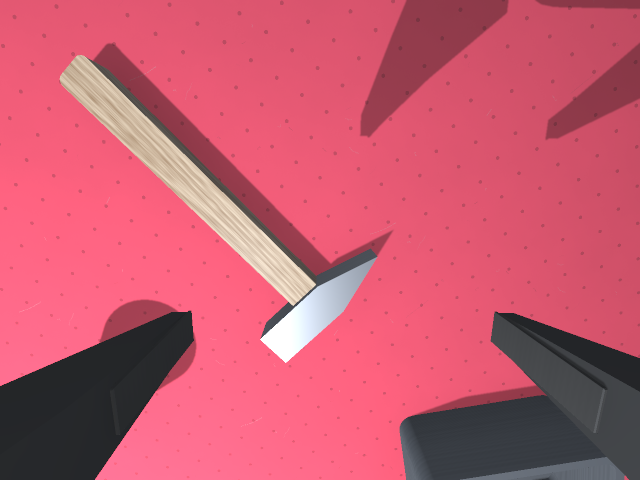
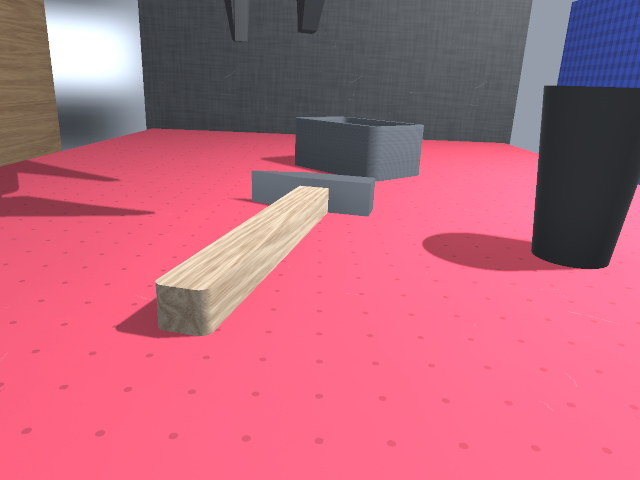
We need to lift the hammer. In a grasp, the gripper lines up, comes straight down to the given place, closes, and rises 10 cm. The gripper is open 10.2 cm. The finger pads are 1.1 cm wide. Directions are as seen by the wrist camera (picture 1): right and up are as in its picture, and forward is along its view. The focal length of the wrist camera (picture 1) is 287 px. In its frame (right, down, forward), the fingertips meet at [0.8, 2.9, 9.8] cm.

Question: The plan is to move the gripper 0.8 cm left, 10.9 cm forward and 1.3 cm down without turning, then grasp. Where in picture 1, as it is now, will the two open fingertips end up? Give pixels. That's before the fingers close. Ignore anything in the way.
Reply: [249, 298] and [390, 298]

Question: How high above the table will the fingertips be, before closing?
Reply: 2.3 cm

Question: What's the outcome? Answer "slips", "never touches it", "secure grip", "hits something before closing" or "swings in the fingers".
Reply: secure grip
